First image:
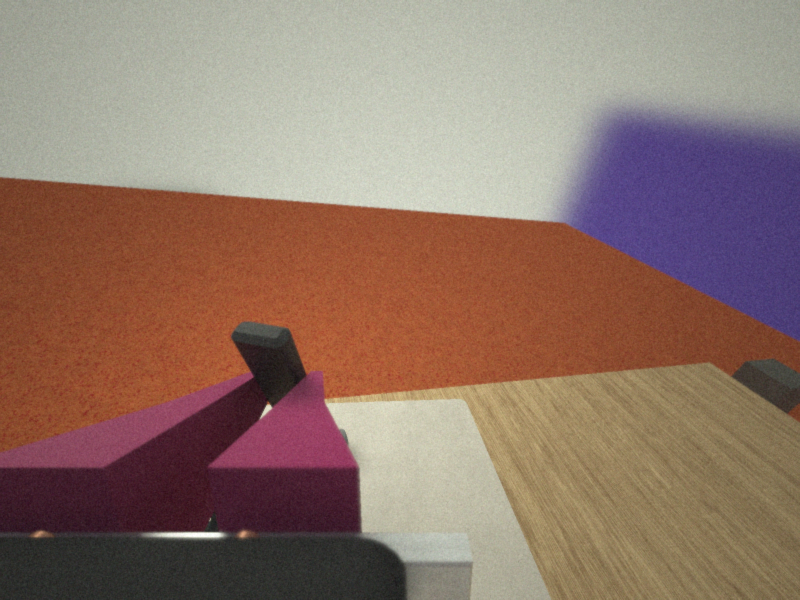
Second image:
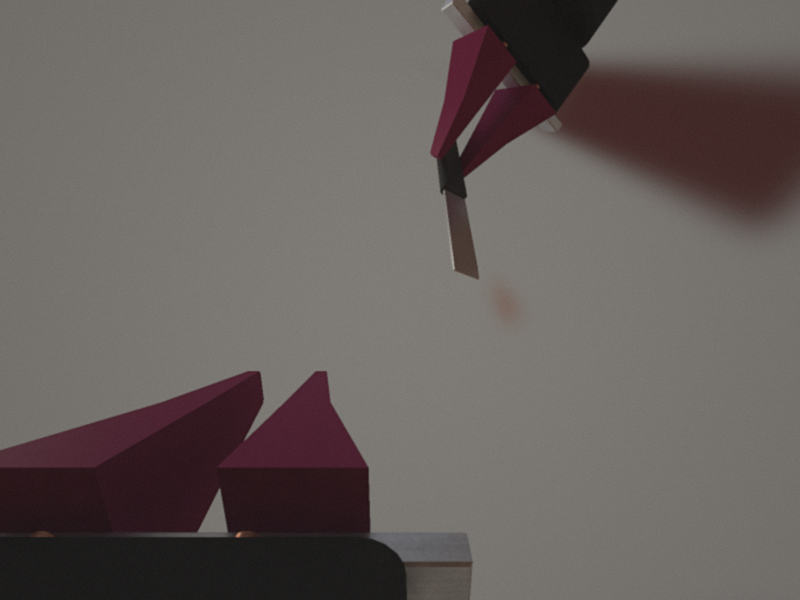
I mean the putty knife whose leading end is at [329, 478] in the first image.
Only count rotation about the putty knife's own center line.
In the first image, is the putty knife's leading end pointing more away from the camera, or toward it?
Away
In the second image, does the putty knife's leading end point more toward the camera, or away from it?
Toward
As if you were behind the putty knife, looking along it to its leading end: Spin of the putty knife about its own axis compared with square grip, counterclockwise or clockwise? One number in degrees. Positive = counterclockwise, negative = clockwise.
-12
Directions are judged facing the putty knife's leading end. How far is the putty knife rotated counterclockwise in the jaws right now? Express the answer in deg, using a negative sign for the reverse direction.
12
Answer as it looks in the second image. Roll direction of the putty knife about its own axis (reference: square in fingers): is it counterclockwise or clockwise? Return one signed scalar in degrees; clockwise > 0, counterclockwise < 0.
-12
